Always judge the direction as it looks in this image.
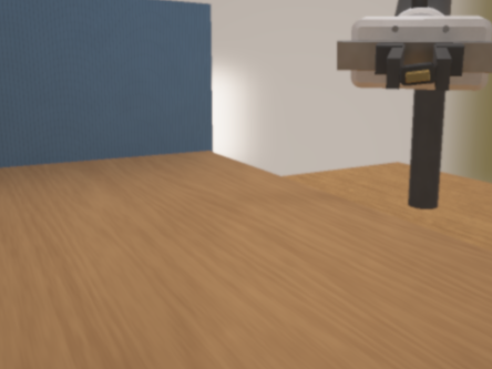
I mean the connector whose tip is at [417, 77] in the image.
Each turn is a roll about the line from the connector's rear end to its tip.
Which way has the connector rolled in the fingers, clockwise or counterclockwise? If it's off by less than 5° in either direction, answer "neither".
Counterclockwise
